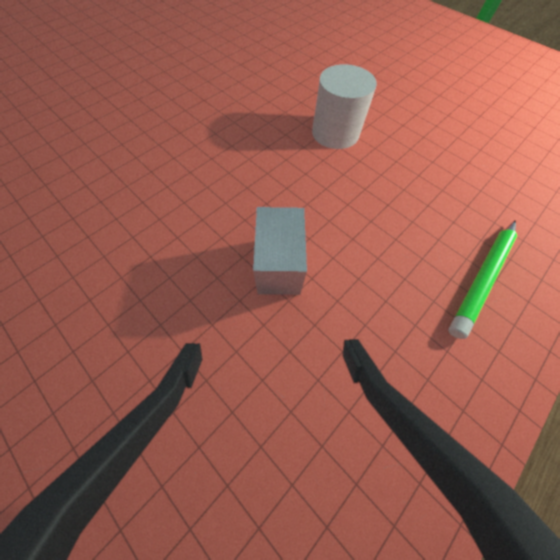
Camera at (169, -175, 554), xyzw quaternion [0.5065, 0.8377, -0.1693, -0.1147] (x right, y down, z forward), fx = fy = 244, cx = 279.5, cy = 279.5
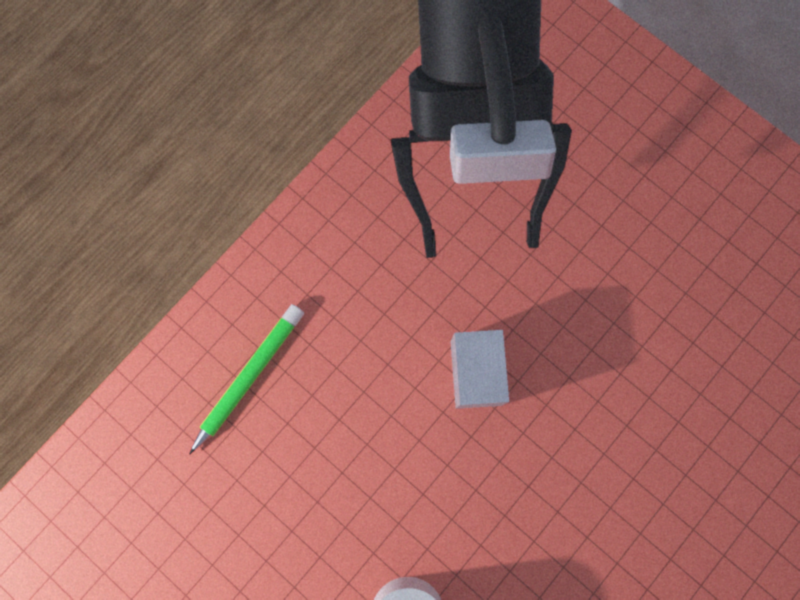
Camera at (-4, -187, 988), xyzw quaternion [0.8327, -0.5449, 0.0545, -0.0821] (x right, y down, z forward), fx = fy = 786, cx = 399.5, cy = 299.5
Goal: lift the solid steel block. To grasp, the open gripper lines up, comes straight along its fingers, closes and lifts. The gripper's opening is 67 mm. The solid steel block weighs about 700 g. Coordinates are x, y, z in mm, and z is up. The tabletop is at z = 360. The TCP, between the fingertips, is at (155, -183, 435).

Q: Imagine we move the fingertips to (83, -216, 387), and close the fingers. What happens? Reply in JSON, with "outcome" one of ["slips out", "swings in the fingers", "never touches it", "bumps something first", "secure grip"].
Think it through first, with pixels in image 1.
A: Open fingertips: (236, 254) and (321, 253)
Their height above the table: 27 mm
Way in: clear.
The fingers overlap it by 31 mm from their tips.
Width at the pads: 36 mm
Once gripped, the pads press on it head-on.
Weight: about 700 g
Center of mass: (279, 253)
The pads can hold that.
Answer: {"outcome": "secure grip"}
